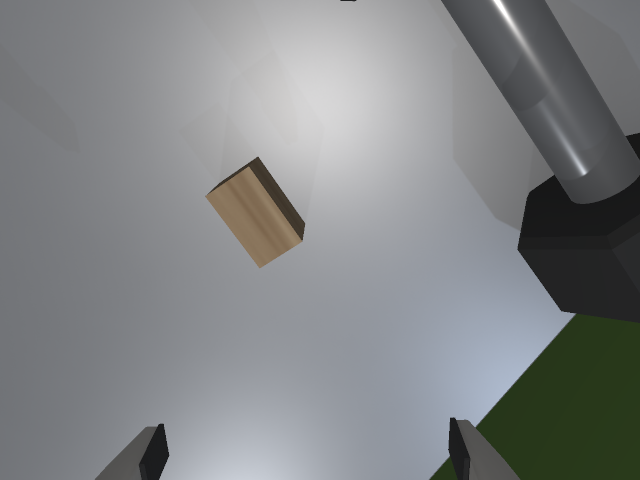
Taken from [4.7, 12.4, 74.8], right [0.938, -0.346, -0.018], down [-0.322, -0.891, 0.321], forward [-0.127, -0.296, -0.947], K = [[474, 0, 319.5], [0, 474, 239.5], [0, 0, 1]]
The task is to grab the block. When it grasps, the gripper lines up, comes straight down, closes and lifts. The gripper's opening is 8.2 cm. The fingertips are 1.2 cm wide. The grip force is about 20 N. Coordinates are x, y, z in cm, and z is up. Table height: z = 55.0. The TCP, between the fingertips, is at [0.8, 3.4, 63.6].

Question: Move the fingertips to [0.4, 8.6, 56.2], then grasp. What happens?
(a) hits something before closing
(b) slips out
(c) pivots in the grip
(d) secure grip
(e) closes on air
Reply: d

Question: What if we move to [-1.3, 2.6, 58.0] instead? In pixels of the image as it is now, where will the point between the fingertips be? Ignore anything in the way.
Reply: [272, 366]

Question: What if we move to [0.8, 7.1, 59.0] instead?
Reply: [275, 264]

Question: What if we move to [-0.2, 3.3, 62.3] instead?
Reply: [282, 418]
